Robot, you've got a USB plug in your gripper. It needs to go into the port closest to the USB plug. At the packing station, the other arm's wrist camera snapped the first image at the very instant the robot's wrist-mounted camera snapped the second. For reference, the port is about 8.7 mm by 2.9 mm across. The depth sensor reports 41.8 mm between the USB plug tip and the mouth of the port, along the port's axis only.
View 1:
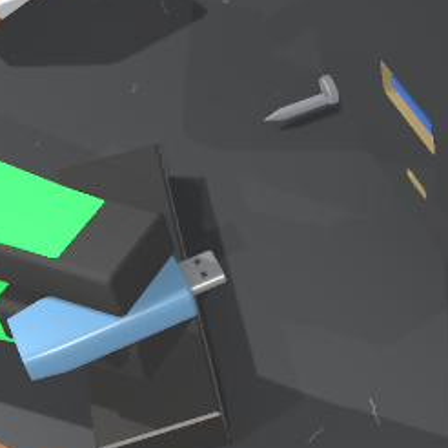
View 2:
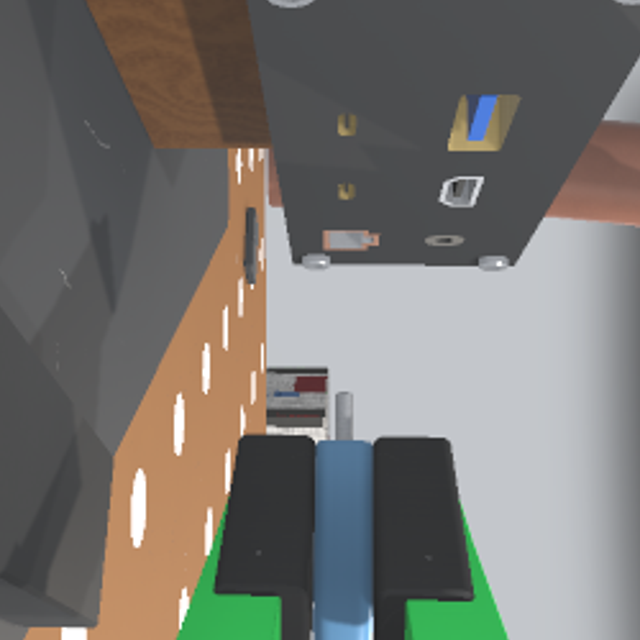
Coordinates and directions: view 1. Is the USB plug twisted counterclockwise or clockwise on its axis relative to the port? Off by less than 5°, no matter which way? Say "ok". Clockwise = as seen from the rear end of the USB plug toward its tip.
ok
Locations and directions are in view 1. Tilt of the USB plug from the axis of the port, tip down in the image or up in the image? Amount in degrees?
0.3° up
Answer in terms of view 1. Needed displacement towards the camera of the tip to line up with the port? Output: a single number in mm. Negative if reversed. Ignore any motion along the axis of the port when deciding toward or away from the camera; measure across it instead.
+0.1
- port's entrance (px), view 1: (416, 183)
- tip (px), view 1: (218, 265)
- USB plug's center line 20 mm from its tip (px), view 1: (115, 309)
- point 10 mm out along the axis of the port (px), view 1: (371, 201)
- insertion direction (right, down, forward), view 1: [0.86, -0.37, 0.36]
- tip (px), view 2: (344, 395)
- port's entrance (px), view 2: (347, 125)
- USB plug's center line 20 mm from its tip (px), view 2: (343, 538)
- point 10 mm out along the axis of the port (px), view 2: (346, 186)
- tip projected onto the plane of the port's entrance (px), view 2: (346, 124)
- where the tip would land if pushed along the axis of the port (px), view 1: (416, 182)
